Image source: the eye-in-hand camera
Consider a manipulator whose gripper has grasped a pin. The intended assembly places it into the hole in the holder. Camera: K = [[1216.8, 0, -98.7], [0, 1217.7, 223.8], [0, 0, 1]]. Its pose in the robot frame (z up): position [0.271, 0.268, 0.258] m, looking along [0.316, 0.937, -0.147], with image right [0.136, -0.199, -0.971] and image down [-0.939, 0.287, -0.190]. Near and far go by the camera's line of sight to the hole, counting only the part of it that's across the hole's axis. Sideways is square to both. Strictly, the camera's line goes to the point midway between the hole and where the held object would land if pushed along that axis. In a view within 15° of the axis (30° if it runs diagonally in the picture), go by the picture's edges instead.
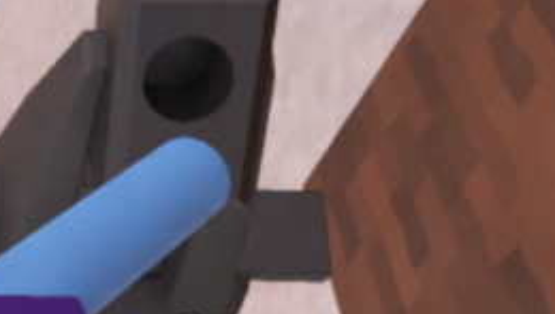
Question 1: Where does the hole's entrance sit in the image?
[188, 80]
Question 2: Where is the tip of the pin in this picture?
[189, 179]
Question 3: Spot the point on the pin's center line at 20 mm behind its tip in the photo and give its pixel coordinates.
[113, 236]
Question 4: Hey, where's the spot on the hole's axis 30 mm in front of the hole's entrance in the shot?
[235, 166]
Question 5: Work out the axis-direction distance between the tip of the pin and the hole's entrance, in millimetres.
26.1 mm
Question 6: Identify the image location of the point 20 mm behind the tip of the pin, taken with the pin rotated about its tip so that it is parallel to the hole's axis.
[224, 256]
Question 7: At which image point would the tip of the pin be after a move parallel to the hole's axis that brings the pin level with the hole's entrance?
[155, 103]
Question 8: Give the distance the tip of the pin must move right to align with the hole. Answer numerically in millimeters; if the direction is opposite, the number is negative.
5.4
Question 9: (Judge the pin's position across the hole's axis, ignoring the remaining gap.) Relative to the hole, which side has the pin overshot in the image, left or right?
Left
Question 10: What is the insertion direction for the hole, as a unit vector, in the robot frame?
[0.70, 0.71, -0.08]
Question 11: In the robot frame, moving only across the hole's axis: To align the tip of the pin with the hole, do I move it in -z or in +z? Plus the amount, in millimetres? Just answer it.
-z, 3.3 mm
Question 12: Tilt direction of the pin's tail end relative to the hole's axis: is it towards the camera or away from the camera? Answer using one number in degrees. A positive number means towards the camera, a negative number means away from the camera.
20
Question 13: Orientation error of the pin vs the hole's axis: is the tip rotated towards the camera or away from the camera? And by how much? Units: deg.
away, 20°
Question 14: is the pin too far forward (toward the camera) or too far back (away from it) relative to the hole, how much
too far back, 0.9 mm
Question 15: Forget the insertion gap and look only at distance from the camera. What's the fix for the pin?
Move it toward the camera.
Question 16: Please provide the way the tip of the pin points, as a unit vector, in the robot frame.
[0.63, 0.48, -0.61]
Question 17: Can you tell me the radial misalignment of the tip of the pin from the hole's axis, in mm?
5.4 mm
